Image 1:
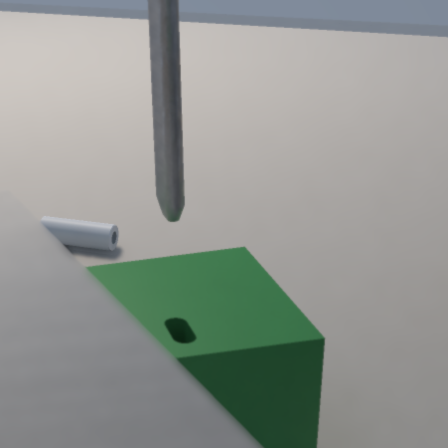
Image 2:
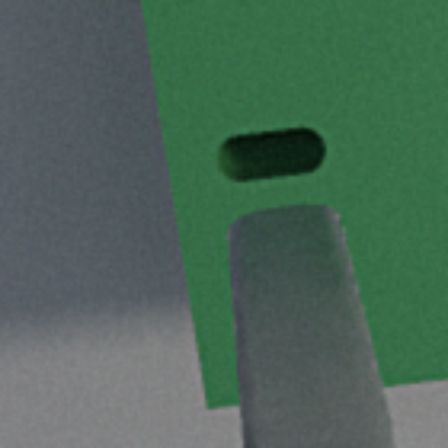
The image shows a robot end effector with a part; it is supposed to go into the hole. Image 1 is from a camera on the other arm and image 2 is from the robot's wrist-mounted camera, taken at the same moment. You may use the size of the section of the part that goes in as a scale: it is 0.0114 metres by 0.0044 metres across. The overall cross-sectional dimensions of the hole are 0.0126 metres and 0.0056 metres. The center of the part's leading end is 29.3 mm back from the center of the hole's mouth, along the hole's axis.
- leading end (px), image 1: (170, 216)
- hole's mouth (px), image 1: (180, 330)
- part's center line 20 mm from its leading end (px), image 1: (167, 131)
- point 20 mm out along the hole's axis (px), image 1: (180, 254)
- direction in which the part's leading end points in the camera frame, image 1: [0.12, 0.91, 0.40]
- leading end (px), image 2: (282, 219)
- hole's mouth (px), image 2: (271, 154)
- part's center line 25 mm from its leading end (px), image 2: (295, 300)
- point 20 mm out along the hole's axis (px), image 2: (273, 209)
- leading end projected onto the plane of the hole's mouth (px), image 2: (278, 138)
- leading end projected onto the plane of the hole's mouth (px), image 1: (171, 329)
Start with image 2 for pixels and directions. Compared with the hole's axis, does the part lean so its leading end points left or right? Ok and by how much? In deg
left, 1.9 deg
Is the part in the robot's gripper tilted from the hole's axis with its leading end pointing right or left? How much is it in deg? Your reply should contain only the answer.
left, 1.9 deg
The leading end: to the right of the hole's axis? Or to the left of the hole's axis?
right
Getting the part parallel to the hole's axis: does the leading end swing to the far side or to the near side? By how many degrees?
near side, 1.3 deg
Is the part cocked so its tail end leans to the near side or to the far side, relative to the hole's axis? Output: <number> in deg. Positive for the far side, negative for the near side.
-1.3
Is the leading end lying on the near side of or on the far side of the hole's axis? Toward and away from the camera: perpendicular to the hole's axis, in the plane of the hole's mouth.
near side
